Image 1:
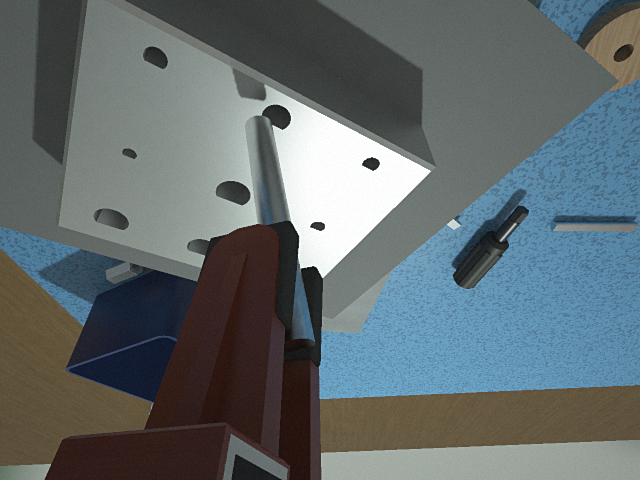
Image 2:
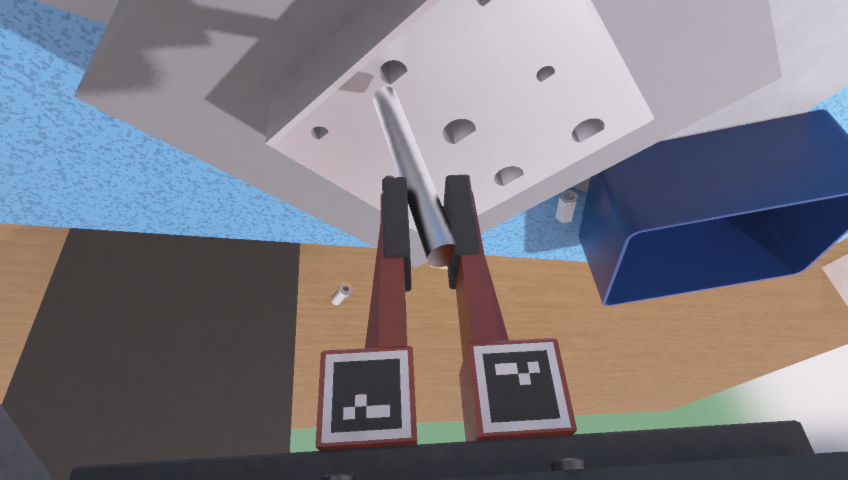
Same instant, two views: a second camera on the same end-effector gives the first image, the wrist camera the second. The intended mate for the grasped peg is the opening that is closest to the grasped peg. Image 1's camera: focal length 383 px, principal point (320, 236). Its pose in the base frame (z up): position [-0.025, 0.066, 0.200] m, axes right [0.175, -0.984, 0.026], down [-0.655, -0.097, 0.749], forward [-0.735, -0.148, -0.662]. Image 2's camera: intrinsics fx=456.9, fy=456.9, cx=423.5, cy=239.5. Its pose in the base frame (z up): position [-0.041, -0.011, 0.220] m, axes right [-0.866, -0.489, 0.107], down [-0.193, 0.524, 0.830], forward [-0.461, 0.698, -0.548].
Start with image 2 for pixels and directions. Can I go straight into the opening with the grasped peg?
No. Swing the grasped peg's back end 9° left and 7° farther from the camera, pivoting on its tip. Roll it 28° clockwise, as seen from its back end. Move the grasped peg 0.32 cm right and 0.35 cm closer to the camera. Then slide it straight in.

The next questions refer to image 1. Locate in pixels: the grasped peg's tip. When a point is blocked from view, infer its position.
(258, 126)

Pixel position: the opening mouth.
(276, 118)

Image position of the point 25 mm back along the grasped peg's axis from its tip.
(269, 191)

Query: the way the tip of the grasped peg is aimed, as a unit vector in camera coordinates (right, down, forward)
[-0.20, -0.80, 0.57]

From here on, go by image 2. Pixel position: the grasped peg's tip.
(385, 98)

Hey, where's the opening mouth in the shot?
(393, 72)

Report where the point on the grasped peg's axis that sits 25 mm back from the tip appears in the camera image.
(403, 146)

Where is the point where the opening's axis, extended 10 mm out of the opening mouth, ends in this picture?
(395, 93)

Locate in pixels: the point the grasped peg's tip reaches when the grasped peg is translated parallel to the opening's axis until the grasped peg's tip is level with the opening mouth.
(384, 82)

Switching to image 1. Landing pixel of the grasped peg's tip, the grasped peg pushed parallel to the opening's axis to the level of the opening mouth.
(260, 112)
